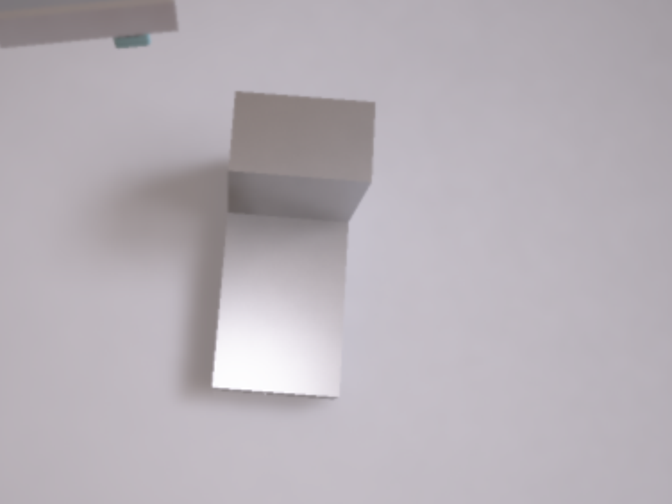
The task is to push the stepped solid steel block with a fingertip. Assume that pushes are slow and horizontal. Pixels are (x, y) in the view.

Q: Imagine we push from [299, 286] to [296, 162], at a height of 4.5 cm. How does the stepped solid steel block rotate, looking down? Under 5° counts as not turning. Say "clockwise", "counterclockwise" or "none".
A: none
